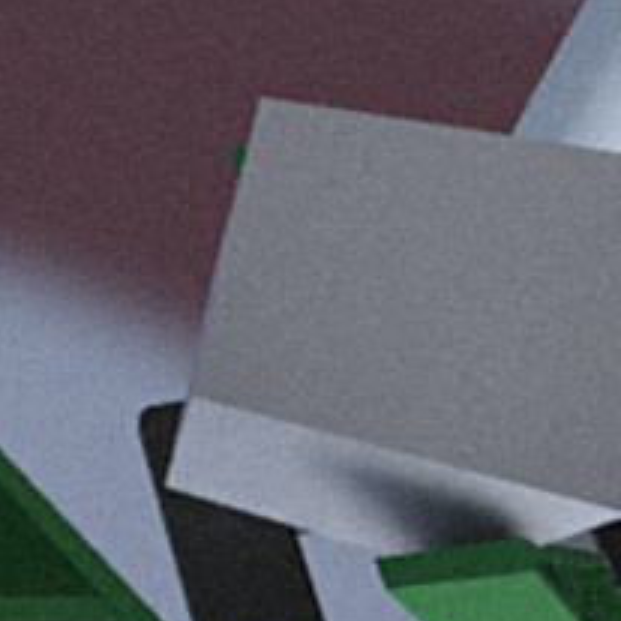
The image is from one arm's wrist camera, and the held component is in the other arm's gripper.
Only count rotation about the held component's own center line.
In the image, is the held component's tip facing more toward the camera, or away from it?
Toward
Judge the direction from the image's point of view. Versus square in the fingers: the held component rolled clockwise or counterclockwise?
Clockwise
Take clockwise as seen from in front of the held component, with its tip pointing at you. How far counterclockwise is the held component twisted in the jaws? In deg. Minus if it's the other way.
-27
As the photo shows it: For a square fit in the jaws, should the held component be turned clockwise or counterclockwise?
Counterclockwise
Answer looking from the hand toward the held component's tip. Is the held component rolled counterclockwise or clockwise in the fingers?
Counterclockwise
